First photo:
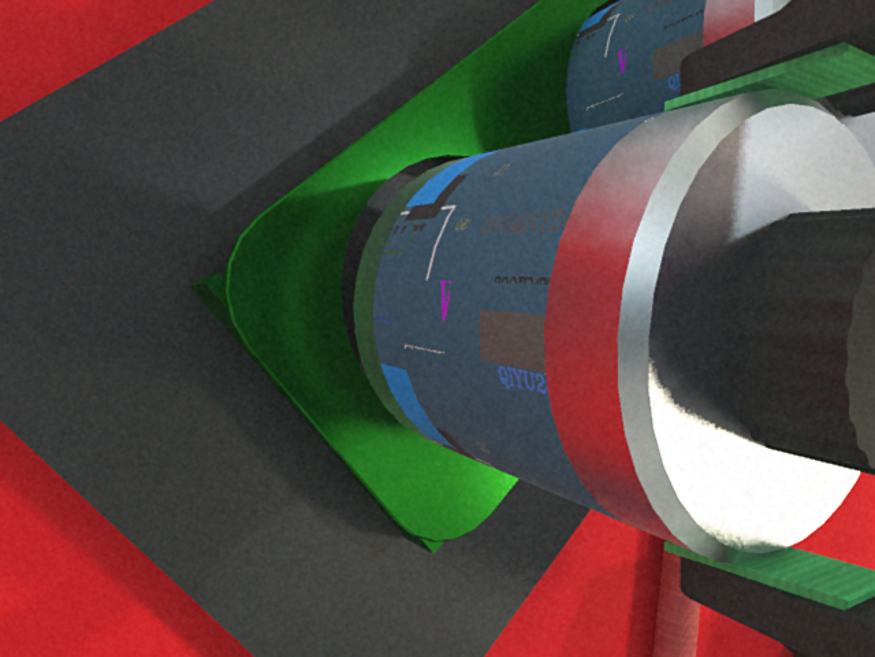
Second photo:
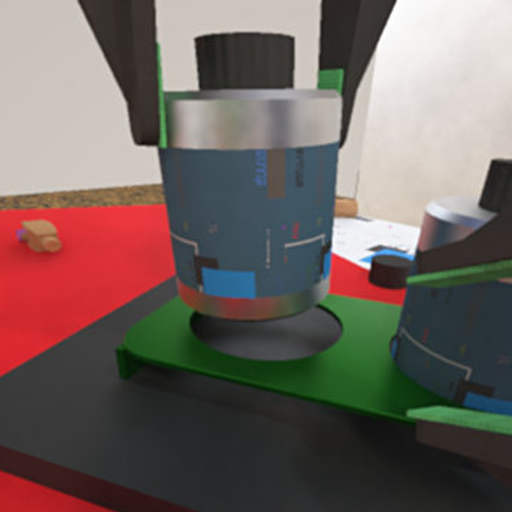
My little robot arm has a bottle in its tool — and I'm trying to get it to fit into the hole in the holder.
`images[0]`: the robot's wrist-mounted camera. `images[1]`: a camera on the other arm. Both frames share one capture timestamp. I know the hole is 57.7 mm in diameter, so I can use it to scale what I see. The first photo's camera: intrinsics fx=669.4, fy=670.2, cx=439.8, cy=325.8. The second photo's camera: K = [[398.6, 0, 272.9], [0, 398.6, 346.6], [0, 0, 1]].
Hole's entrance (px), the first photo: [467, 293]
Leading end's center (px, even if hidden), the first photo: [478, 305]
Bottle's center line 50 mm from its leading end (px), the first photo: [706, 325]
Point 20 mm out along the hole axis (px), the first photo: [530, 289]
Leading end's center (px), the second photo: [254, 289]
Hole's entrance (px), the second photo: [266, 320]
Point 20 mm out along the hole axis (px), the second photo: [269, 269]
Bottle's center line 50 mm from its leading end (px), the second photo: [248, 137]
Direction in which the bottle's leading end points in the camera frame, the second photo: [0.01, 0.85, 0.53]
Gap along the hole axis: 10.9 mm
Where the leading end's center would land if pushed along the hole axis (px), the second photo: [253, 316]
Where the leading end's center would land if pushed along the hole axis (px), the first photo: [447, 306]

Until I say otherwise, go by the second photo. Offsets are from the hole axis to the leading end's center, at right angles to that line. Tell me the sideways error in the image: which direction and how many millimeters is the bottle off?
Left, 5.0 mm

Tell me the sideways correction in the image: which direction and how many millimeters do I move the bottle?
Right, 5.0 mm

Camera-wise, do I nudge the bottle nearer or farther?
nearer

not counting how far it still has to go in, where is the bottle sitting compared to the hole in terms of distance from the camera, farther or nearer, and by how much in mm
farther, 2.9 mm

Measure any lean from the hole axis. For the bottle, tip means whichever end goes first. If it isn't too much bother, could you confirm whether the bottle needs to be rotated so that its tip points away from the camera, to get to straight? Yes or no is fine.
No

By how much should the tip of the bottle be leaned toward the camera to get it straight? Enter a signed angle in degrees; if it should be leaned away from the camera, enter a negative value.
2°

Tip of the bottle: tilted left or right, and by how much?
Right by 4°

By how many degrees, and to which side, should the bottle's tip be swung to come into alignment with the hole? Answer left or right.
4 degrees, left

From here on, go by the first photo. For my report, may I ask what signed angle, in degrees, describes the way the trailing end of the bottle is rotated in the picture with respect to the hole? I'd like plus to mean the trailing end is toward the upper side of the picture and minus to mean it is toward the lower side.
-4°

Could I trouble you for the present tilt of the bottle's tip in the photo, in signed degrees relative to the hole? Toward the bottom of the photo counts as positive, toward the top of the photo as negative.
-4°

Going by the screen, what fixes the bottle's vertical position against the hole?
Bring it higher

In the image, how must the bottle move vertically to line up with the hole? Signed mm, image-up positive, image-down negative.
+2.5 mm
